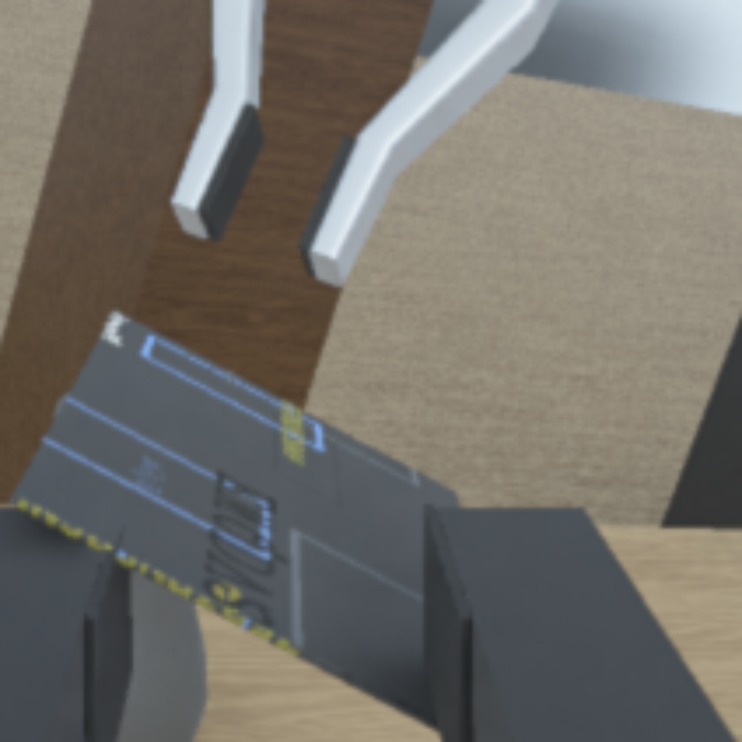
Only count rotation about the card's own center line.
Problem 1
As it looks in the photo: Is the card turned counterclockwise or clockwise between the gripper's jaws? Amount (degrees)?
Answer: clockwise, 28°

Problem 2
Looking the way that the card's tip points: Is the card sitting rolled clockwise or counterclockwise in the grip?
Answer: clockwise

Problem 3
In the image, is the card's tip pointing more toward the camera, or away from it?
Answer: away
